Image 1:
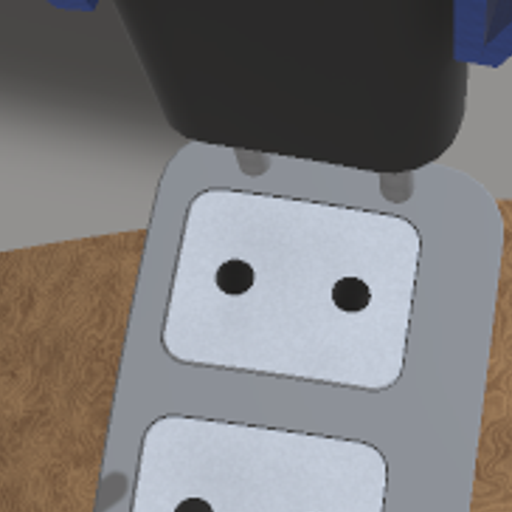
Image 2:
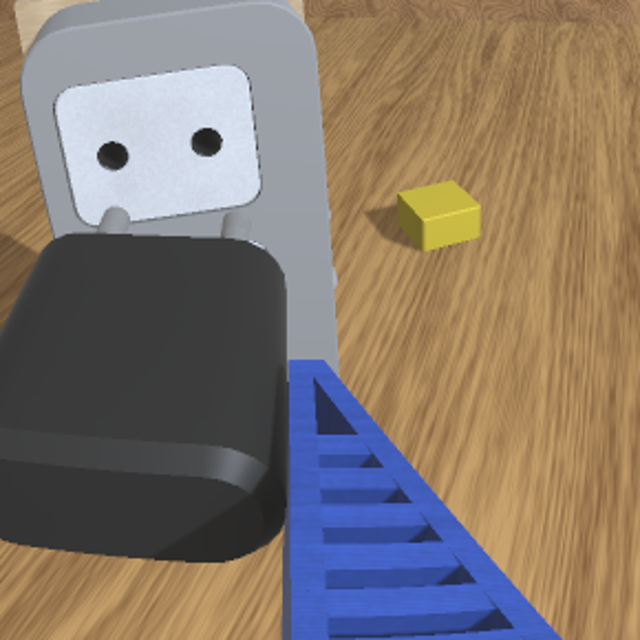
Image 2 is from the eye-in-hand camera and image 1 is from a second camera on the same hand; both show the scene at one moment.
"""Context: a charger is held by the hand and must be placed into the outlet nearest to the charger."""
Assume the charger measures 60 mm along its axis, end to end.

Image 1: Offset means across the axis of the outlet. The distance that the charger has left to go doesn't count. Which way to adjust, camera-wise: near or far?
Near.
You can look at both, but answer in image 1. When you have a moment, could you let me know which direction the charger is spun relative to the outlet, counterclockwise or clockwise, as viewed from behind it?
Clockwise
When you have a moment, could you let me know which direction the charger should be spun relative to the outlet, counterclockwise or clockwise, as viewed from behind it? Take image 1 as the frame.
Counterclockwise
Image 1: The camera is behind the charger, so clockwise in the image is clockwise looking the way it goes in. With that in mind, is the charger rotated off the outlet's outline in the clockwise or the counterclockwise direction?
It's rotated off in the clockwise direction.
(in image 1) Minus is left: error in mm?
2.2 mm
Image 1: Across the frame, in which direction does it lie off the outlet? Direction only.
right
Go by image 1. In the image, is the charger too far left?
No
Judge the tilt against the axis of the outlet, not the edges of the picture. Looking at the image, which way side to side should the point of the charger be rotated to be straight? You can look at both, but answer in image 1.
Left
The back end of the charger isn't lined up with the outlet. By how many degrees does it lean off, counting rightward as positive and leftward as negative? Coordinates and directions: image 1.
-10°
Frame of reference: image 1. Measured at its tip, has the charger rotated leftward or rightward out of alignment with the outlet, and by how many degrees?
Rightward, 10°
